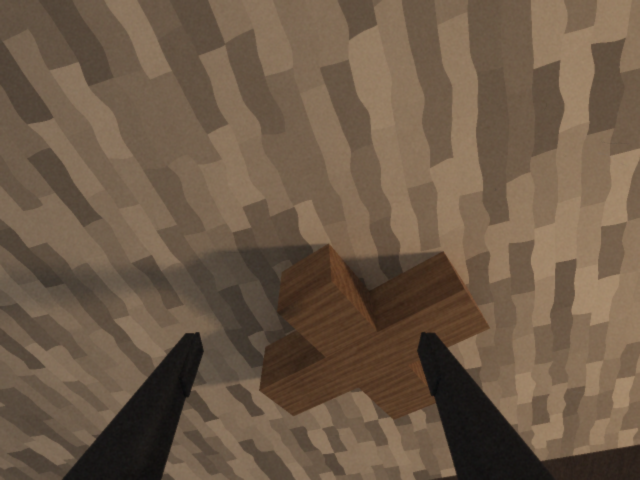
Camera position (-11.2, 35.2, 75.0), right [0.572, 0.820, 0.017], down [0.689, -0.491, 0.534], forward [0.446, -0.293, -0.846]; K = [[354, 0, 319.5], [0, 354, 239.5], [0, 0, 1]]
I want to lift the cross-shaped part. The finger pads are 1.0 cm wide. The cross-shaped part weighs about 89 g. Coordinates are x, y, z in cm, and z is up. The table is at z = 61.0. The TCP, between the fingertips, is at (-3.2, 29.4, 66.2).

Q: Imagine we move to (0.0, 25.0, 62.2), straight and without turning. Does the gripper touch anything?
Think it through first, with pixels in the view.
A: Path of the gripper's tip: (311, 341) to (278, 351)
Height above the table: 5.2 cm to 1.2 cm
After 4.0 cm, a finger hits the cross-shaped part at (376, 340).
Answer: Yes
